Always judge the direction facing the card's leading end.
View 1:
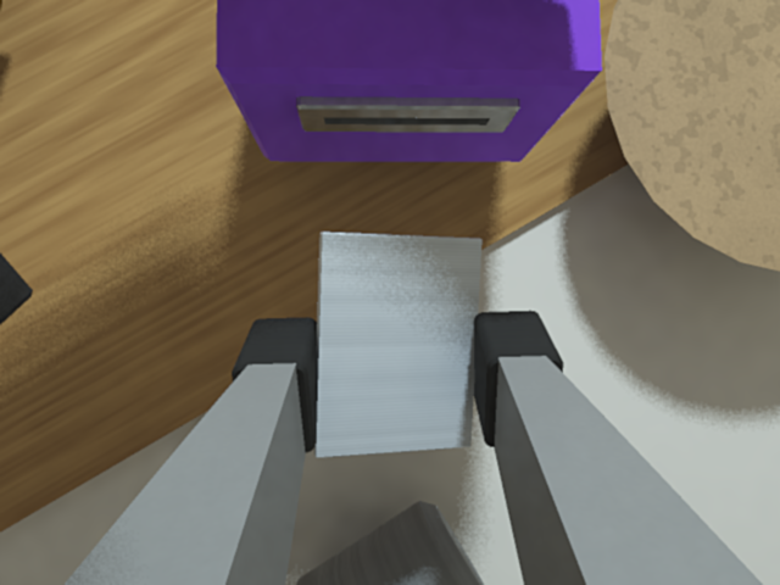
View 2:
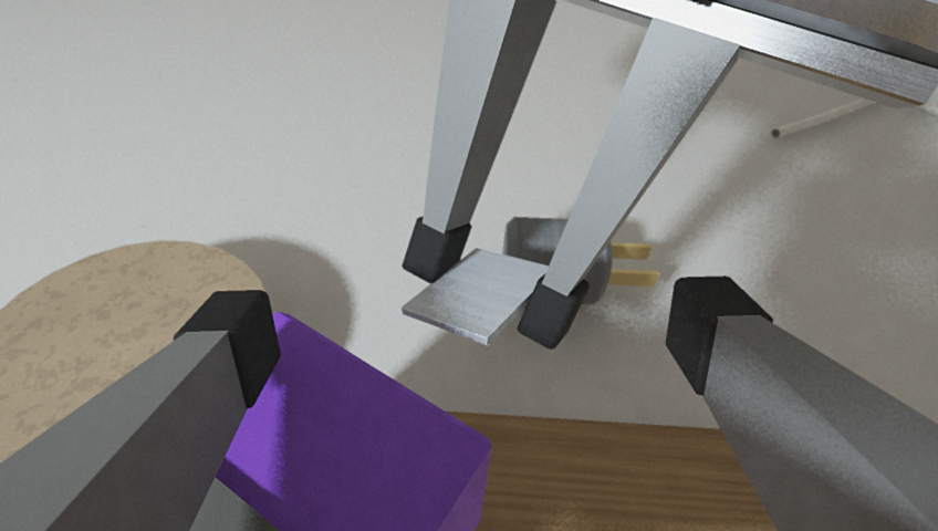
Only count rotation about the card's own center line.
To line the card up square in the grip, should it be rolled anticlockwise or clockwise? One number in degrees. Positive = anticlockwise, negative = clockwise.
-17
